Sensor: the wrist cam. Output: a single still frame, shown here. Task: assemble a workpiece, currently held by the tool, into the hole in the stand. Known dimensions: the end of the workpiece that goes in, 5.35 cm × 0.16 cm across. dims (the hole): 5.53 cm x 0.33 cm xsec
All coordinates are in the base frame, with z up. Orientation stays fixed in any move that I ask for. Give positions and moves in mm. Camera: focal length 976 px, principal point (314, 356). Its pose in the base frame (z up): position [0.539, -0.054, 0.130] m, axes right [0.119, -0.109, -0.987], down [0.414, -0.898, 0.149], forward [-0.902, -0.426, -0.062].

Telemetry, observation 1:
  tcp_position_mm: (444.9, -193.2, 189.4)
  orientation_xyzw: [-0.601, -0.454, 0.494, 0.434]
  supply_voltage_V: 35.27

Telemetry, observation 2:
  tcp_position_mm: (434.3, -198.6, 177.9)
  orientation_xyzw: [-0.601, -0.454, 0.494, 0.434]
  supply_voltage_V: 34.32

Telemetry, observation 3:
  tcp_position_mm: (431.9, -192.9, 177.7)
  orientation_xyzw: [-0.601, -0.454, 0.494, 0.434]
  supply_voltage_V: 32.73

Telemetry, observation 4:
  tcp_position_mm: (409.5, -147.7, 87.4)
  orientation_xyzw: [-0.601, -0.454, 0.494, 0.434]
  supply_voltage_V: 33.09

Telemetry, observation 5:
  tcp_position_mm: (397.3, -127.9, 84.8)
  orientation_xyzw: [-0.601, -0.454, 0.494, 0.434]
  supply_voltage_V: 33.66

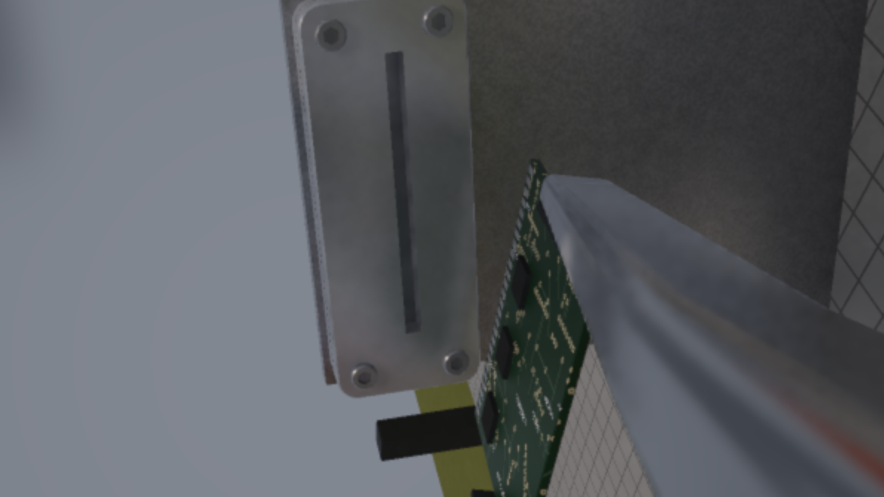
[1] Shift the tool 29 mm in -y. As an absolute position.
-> (397.3, -156.9, 84.8)
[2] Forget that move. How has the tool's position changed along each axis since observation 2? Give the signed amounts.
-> (-37.0, 70.7, -93.1)
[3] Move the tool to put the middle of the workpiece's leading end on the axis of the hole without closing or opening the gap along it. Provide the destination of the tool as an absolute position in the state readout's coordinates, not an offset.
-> (397.3, -110.3, 100.7)
